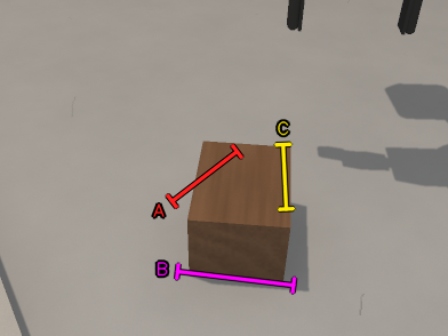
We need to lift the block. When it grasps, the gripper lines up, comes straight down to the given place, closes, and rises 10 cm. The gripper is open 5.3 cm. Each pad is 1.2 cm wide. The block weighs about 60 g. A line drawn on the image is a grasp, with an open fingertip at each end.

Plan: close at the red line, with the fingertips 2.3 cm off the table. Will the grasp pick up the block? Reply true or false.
false
